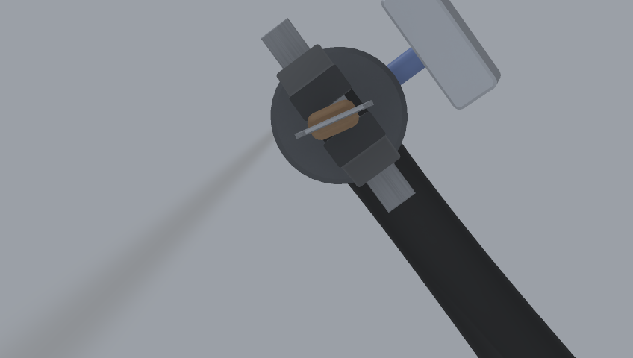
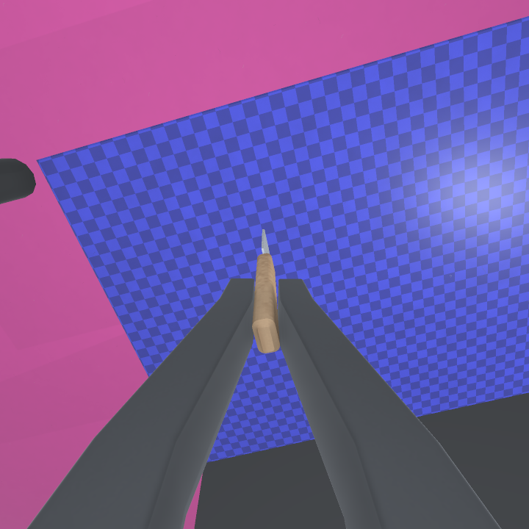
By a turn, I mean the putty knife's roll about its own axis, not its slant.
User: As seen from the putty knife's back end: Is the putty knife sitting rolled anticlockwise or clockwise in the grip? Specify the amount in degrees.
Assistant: 12 degrees anticlockwise
